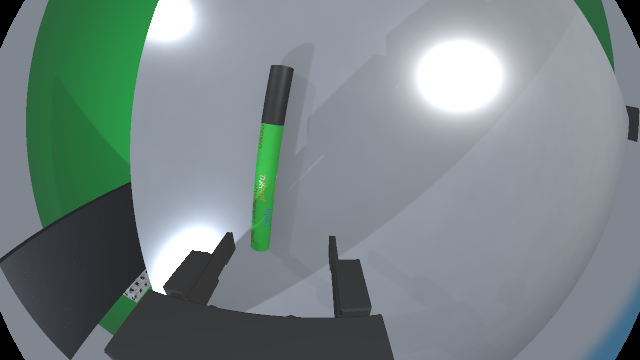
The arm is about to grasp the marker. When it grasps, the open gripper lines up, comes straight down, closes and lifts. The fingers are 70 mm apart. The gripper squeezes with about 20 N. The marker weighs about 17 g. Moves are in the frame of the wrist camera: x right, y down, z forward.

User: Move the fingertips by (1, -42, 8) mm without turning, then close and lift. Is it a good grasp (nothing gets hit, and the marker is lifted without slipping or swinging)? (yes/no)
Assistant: yes

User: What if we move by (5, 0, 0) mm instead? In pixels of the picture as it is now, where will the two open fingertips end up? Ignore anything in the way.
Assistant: (239, 241) and (335, 244)

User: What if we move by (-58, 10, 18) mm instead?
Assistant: (186, 240) and (256, 247)

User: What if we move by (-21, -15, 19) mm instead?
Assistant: (219, 215) and (301, 218)

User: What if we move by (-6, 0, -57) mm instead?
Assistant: (186, 266) and (321, 279)
